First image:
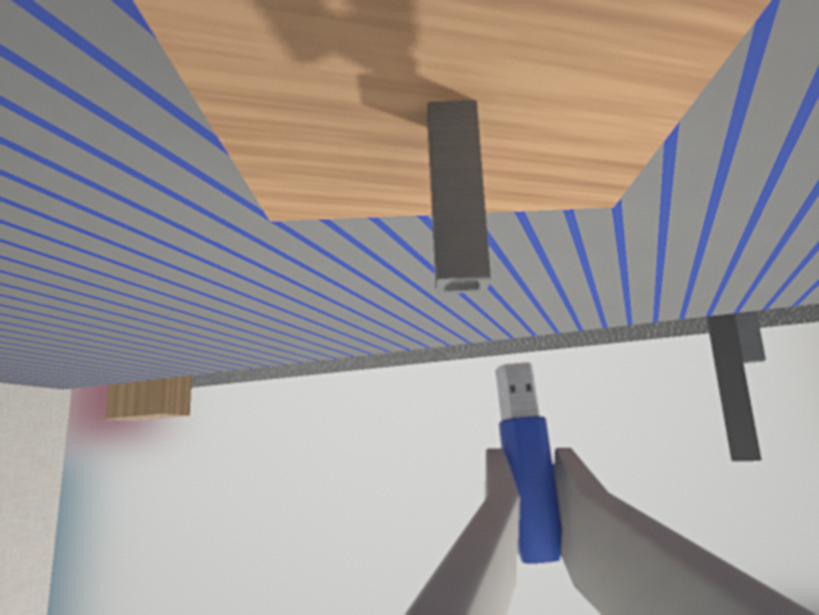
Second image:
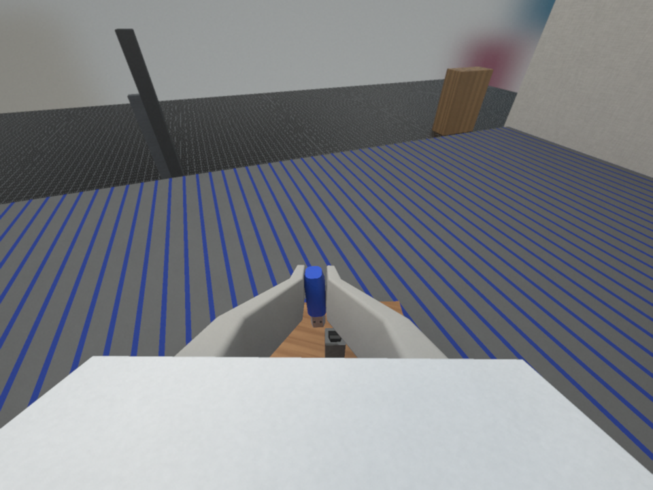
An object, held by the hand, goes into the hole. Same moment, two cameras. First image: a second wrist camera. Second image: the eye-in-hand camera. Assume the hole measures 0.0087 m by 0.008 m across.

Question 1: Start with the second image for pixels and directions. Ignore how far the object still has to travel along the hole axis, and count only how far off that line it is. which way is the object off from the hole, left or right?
left

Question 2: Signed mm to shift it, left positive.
-10 mm

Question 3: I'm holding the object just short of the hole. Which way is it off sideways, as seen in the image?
Left.

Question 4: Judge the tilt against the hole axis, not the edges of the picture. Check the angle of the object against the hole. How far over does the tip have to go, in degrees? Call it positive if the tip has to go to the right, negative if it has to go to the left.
-2.5°

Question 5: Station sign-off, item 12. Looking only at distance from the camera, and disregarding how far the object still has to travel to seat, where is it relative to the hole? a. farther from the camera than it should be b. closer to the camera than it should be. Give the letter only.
b

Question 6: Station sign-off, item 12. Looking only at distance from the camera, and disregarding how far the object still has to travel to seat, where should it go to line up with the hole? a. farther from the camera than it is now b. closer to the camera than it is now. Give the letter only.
a
